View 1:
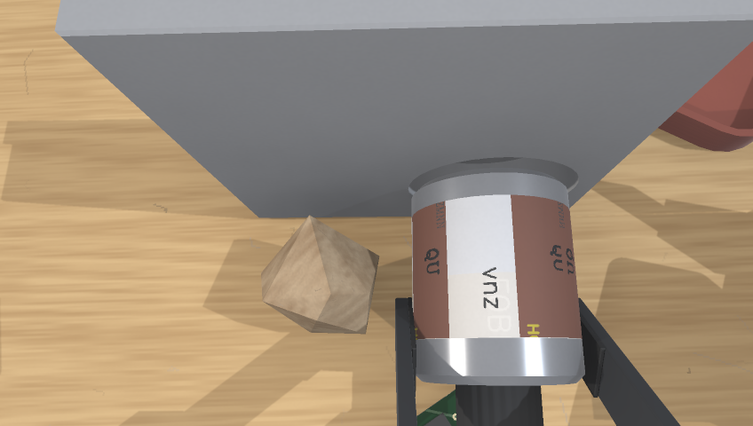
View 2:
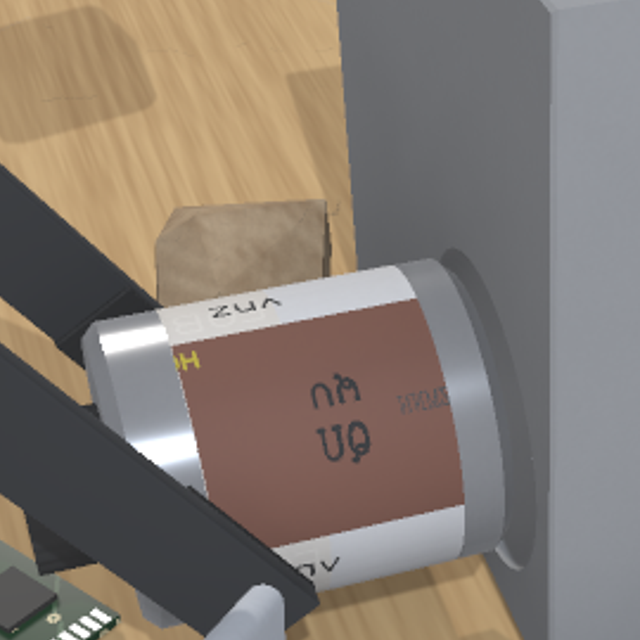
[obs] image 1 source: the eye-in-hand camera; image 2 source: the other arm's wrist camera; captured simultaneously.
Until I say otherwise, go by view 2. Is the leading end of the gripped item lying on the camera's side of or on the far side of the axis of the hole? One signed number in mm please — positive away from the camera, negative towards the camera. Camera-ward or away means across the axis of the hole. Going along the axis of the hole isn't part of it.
1
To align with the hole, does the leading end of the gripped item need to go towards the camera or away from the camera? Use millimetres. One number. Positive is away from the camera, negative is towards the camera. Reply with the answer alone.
-1
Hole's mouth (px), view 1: [491, 188]
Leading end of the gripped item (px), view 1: [487, 192]
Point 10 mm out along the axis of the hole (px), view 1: [492, 222]
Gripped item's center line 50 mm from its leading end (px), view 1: [496, 377]
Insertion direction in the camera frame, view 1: [0.00, -0.97, 0.26]
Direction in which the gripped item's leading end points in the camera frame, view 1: [0.00, -0.97, 0.26]
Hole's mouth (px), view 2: [482, 410]
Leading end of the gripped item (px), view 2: [470, 402]
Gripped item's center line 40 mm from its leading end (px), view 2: [193, 462]
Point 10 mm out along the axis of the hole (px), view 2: [415, 424]
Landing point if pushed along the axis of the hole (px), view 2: [479, 401]
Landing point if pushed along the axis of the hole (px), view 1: [486, 187]
